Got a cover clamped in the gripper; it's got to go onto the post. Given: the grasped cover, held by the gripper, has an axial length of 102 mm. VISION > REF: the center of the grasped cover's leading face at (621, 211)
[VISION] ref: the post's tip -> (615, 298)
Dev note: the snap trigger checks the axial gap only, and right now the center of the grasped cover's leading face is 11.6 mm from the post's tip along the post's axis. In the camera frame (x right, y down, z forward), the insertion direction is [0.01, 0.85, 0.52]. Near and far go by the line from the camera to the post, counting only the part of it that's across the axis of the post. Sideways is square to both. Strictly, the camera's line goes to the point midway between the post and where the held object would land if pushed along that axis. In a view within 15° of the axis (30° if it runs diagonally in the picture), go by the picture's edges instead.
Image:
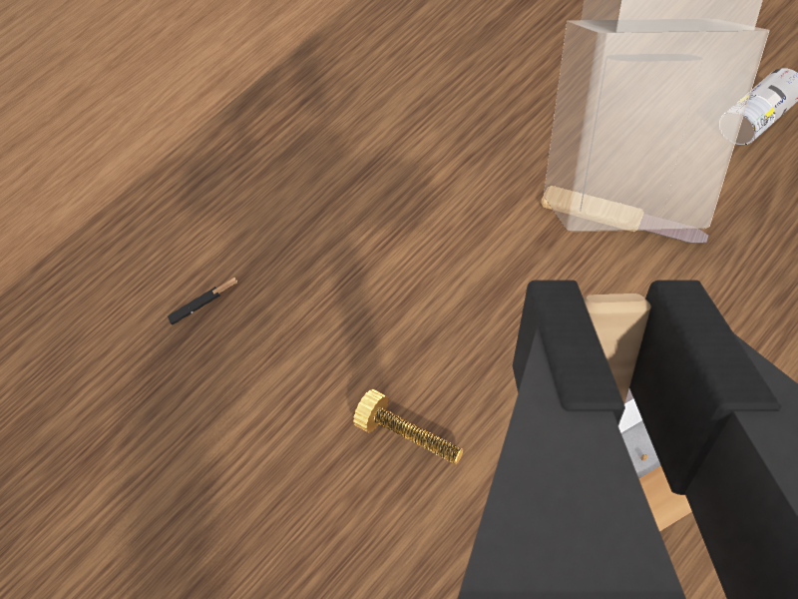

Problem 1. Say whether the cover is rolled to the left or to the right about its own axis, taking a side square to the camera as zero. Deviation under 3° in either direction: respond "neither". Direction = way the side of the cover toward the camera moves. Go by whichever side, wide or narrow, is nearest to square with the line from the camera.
Right
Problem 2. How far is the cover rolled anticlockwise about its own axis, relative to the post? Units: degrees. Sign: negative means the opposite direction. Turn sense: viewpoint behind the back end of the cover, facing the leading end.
-1
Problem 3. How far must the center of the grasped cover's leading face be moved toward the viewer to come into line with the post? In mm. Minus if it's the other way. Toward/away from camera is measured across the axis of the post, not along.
4
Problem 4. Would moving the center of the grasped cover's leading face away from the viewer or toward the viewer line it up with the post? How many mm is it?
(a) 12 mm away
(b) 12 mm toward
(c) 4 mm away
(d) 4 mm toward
d
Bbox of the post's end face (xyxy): [586, 293, 643, 302]
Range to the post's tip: 8.8 cm
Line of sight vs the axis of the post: 61°
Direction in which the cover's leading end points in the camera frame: [0.01, 0.85, 0.52]
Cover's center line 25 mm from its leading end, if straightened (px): (663, 12)
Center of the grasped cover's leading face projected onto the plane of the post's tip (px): (606, 283)
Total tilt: 0°
